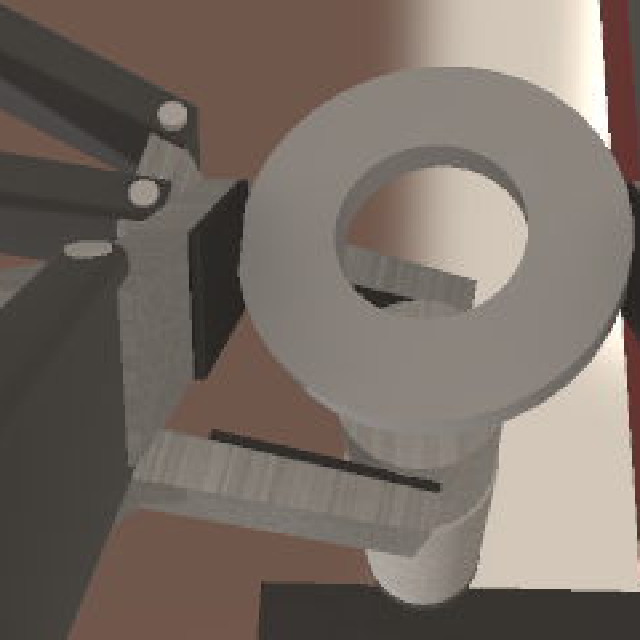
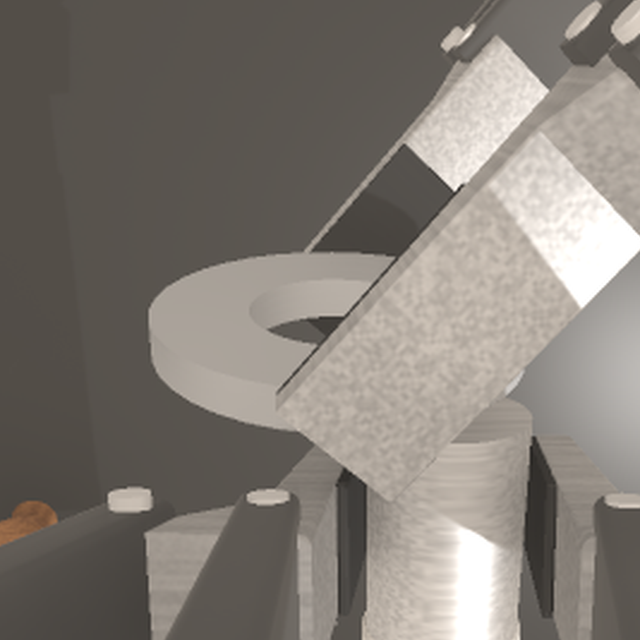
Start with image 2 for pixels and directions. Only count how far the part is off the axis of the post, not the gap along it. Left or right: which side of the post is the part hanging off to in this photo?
left
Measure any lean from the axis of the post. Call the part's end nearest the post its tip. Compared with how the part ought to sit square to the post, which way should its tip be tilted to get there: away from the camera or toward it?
Toward it
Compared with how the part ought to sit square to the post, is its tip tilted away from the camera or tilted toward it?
Away from the camera
